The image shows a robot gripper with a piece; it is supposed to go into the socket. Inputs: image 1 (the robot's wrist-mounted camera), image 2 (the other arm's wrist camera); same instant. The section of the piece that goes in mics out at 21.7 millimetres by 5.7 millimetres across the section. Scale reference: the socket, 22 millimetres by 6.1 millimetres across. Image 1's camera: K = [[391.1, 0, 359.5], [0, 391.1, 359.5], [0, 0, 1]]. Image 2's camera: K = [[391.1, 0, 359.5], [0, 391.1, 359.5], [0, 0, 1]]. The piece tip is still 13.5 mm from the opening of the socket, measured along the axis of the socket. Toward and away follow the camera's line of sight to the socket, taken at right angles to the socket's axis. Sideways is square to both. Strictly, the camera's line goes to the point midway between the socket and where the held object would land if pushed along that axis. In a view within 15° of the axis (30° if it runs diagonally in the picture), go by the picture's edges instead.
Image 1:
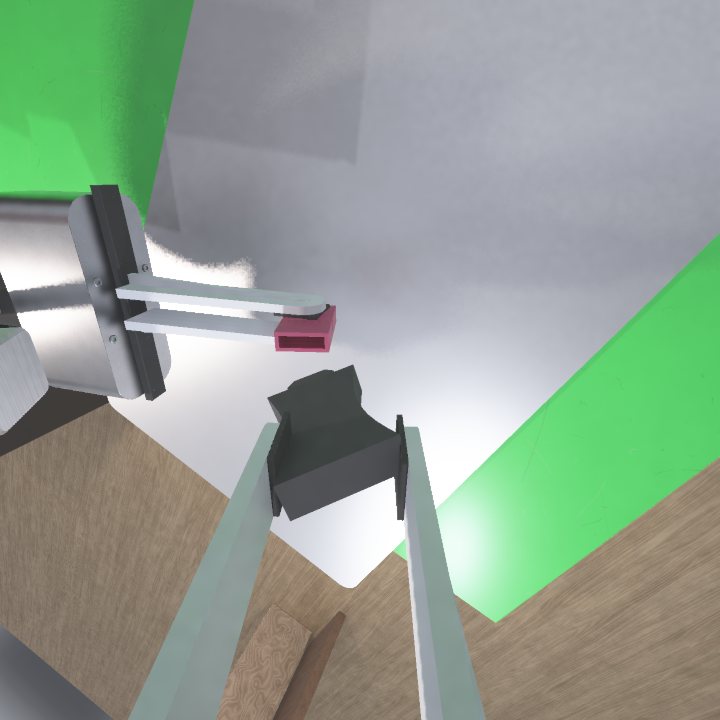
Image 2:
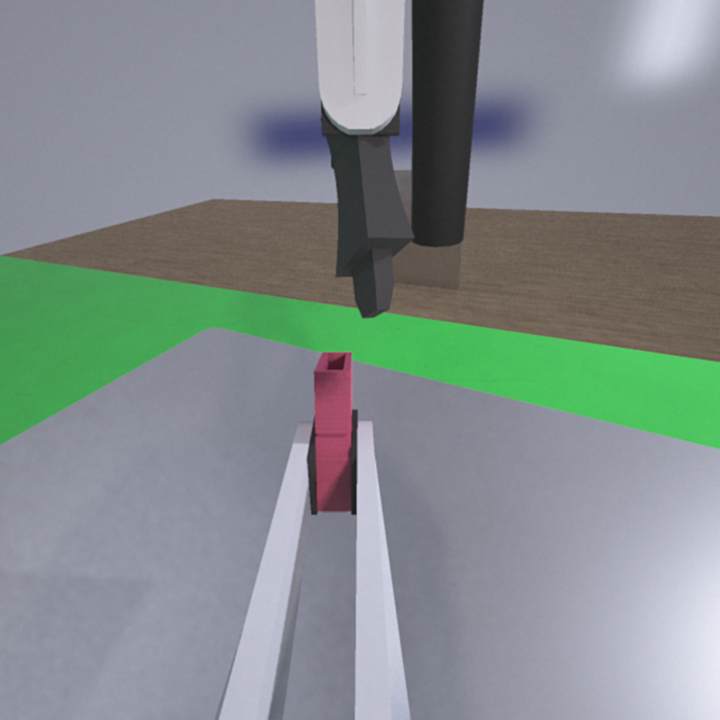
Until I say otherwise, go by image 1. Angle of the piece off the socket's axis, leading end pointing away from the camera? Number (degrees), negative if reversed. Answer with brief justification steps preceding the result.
Leading end at (310, 378)
50 mm back along its center line: (329, 434)
If it were straight, that would be at (290, 448)
The difference has a component of 21.5 px closer to the camera
At about 2.35 px/mm, that's 21.5 / 2.35 = 9.1 mm
Its back end leans asin(9.1 / 50) = 10° that way, so its leading end points farther from the camera
Final answer: 10
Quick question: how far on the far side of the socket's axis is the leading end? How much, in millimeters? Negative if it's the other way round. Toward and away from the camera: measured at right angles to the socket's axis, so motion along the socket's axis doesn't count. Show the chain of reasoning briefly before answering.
Image 1: leading end at (310, 378), socket at (301, 342)
Image 2: leading end at (375, 314), socket at (334, 360)
Let g be the gap along the axis, d the offset away from image 1's camera, and s the offset to the right in image 1
s ≈ 9.6 mm
In image 1 it looks 13.9 mm out along the axis: 0.43 g + 0.9 d - 0.05 s = 13.9
In image 2 it looks 14.2 mm out along the axis: 0.97 g - 0.09 d + 0.21 s = 14.2
Solving: g = 13.4 mm, d = 9.6 mm
Final answer: 9.6
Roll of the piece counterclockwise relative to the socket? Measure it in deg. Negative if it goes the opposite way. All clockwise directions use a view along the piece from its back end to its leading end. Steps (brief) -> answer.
Across its leading end, its midline runs from (295, 384) to (325, 373)
Matched to the socket, that would run from (294, 380) to (326, 377)
So it's rolled about 17° counterclockwise
Final answer: 17
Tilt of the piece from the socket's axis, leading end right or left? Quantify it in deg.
13° left
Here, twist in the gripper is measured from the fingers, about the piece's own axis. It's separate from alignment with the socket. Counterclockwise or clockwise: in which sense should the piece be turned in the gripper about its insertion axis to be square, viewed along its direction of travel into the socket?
Clockwise
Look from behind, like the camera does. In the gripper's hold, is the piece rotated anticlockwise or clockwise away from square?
It's rotated anticlockwise by 18 degrees.
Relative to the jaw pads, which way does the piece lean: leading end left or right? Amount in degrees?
16° left
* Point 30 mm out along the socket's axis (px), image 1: (289, 371)
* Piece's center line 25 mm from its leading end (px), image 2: (367, 235)
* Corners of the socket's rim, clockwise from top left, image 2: (327, 353), (346, 353), (343, 369), (321, 369)
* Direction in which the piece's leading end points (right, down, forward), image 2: [0.10, 0.99, -0.05]
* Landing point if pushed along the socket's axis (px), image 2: (374, 356)
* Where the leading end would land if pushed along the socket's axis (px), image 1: (314, 365)
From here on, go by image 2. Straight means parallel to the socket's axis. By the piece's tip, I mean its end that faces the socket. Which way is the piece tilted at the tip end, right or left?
Right
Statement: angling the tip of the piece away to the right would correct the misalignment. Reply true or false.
false
